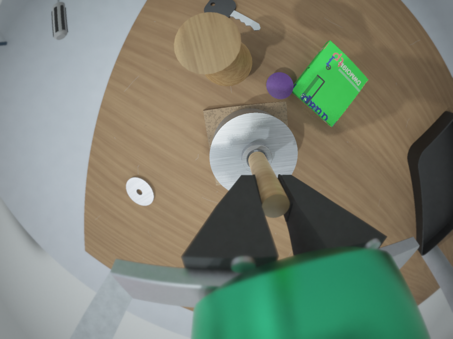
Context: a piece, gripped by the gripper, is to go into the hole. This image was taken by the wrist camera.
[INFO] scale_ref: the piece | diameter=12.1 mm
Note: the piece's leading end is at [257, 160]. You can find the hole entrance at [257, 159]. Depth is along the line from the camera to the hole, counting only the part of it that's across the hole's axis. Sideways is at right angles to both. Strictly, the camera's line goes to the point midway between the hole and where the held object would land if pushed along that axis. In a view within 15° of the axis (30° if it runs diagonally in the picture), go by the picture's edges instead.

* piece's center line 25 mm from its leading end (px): [263, 176]
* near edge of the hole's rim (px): [253, 150]
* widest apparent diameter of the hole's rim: 20 px
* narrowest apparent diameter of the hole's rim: 18 px
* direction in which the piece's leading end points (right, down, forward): [0.00, -0.40, 0.92]
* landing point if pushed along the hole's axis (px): [256, 158]
